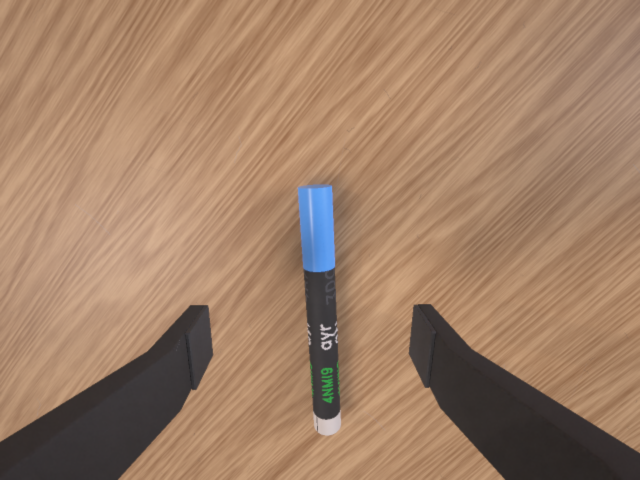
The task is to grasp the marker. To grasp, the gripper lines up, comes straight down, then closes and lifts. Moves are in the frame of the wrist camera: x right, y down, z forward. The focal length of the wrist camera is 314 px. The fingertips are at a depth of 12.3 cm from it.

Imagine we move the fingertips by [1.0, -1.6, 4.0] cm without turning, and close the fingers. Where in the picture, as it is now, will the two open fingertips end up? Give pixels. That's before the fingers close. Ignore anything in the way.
[258, 277] and [408, 277]

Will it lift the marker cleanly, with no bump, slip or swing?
Yes

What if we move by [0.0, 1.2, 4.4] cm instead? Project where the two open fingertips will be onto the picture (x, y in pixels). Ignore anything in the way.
[240, 328] and [386, 327]

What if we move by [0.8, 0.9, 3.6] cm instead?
[251, 326] and [404, 326]

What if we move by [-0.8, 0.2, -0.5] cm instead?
[185, 339] and [393, 338]

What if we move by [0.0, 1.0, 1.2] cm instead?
[221, 344] and [402, 343]

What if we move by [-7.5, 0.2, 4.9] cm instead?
[103, 307] and [248, 307]

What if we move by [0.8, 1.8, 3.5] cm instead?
[251, 346] and [406, 345]

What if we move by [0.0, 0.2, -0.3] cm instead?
[208, 338] and [413, 337]
